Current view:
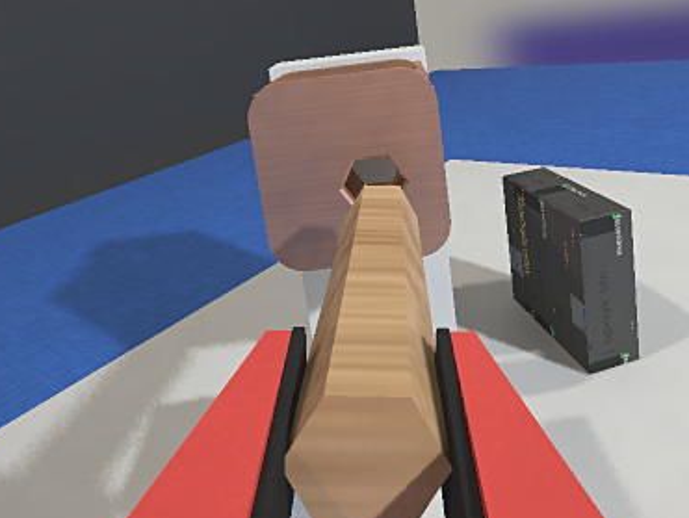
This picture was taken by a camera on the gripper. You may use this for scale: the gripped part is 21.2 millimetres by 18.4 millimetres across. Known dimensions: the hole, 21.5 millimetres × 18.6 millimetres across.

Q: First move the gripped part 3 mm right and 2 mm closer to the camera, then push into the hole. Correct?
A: No. That move goes the wrong way. Swing the gripped part's back end 4.4 degrees farther from the camera, pivoting on its leading end. Roll it 8.3 degrees counterclockwise, as seen from its back end. Move the gripped part 3 mm left and 2 mm closer to the camera. Then push it straight in.
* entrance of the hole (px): [374, 185]
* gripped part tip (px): [381, 215]
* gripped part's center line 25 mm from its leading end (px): [379, 243]
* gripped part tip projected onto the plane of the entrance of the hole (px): [381, 191]
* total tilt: 4.5 degrees
